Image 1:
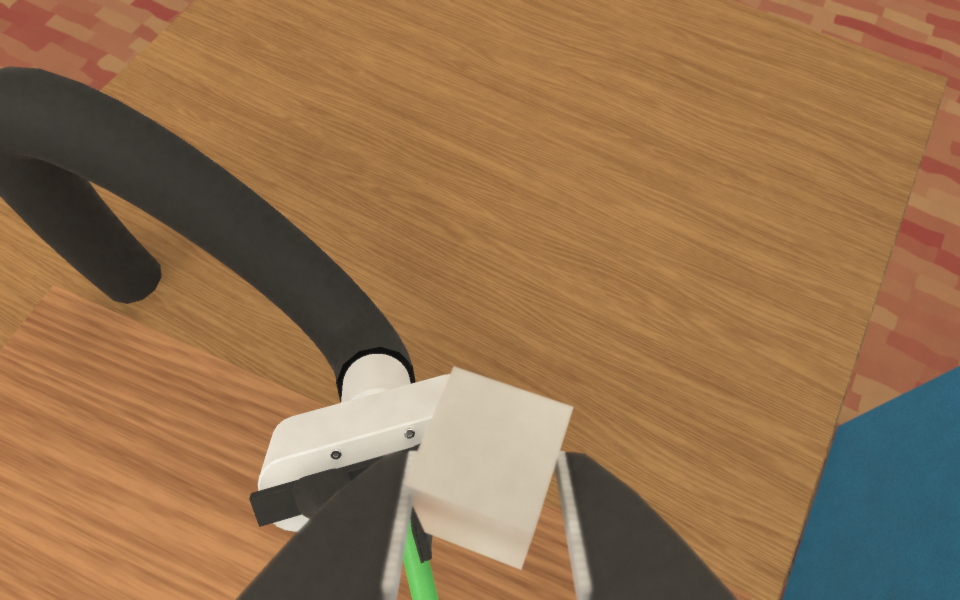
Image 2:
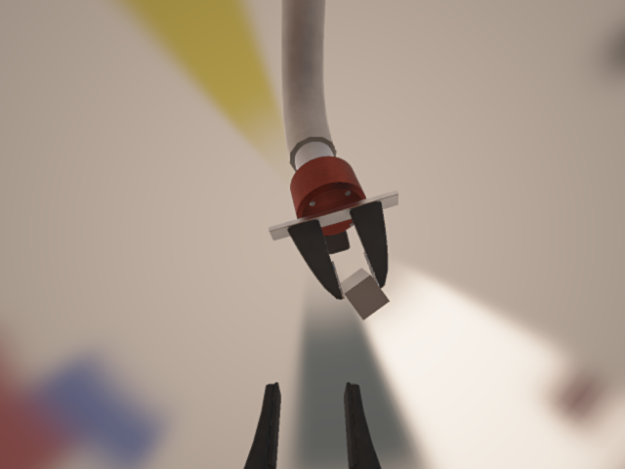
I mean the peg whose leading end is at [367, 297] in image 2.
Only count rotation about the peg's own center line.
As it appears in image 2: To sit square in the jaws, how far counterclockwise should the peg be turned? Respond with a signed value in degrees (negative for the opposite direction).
-20

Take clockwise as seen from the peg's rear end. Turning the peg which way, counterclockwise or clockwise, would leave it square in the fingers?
counterclockwise
